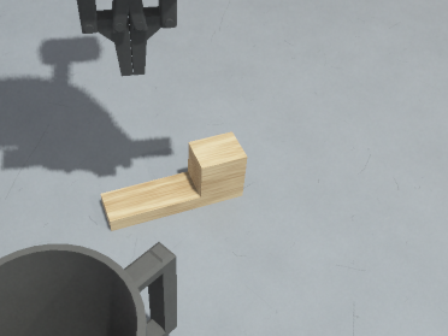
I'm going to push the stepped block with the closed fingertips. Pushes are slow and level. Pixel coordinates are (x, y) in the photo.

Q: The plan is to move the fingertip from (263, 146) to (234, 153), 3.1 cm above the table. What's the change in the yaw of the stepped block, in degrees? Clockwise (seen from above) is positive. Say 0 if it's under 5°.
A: 0
